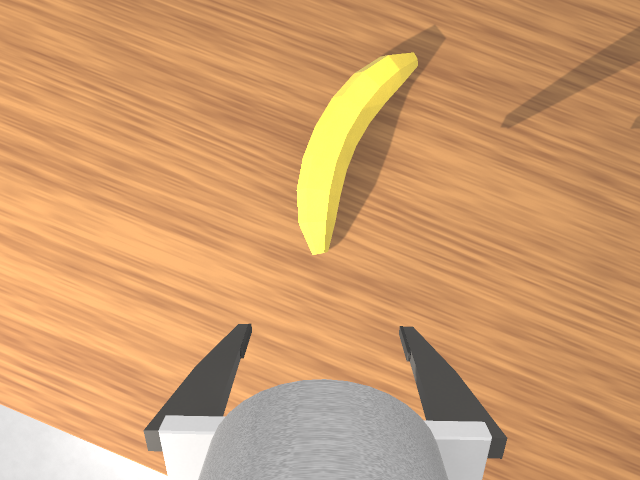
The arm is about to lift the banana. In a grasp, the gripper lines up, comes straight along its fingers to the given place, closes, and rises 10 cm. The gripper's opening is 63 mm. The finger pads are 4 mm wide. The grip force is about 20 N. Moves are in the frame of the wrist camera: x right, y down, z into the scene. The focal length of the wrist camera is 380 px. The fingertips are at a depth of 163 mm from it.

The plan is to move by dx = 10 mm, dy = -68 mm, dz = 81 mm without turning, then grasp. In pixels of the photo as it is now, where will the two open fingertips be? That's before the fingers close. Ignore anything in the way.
(290, 191) and (389, 192)

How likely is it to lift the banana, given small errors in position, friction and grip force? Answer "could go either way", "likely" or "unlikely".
likely
